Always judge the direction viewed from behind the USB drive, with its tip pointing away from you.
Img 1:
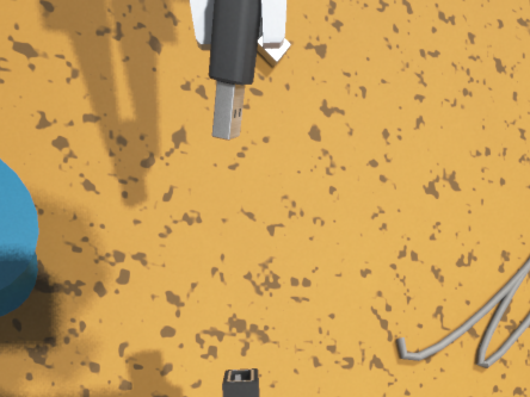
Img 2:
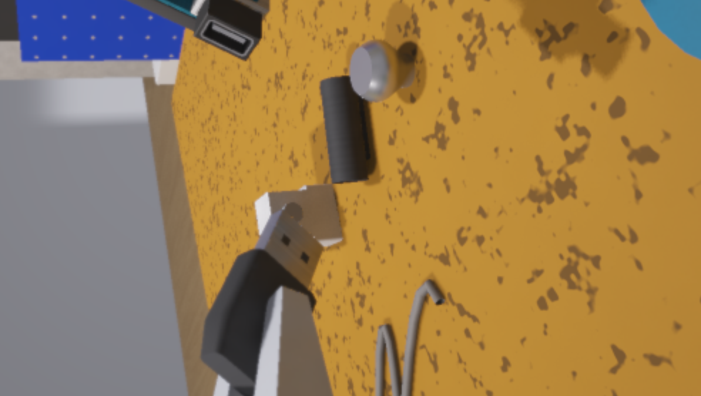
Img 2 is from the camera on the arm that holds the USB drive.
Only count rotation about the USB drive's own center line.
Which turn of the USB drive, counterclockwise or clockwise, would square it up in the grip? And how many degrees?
Counterclockwise, 13°
